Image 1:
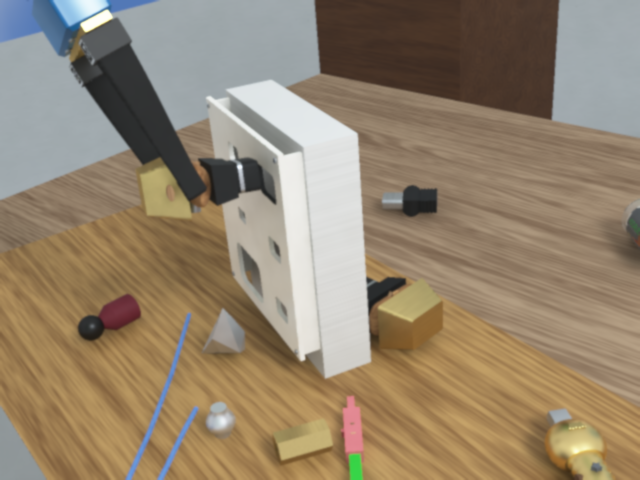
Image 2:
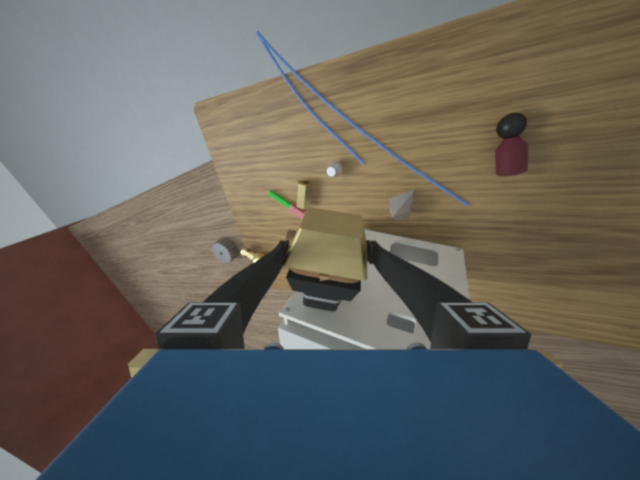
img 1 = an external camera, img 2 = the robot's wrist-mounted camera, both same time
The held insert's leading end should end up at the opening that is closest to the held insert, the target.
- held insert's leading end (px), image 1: (255, 173)
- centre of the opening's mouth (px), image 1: (266, 184)
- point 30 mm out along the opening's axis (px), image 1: (227, 194)
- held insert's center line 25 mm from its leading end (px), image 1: (220, 178)
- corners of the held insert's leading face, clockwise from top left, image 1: (248, 157), (257, 160), (261, 189), (252, 184)
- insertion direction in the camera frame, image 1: [0.90, -0.27, 0.35]
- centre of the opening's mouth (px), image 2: (324, 297)
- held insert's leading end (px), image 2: (321, 299)
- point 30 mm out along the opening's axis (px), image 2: (324, 271)
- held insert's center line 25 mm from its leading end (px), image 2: (324, 279)
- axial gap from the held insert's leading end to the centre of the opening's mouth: 7 mm
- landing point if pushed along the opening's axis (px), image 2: (321, 305)
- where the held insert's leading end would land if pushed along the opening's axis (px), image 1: (264, 170)
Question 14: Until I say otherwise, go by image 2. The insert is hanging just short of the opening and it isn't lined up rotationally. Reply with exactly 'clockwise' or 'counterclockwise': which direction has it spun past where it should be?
counterclockwise
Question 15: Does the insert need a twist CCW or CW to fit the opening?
It needs a 15° twist CW.
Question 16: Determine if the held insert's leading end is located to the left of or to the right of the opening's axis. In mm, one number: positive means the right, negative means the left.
-3
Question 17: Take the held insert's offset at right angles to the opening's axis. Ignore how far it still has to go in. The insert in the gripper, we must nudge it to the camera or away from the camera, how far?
Away from the camera, 10 mm.
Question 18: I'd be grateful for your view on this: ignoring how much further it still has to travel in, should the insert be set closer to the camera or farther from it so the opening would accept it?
farther
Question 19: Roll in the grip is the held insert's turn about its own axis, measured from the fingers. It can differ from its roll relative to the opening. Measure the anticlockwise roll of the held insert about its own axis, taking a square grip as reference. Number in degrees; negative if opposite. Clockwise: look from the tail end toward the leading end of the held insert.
-9
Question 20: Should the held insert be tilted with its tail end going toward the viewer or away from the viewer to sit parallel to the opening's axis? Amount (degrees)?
5° away
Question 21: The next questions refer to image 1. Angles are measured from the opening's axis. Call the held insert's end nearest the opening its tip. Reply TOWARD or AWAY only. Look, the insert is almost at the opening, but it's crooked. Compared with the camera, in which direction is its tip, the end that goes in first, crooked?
TOWARD
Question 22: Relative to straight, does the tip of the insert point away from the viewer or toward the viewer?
toward
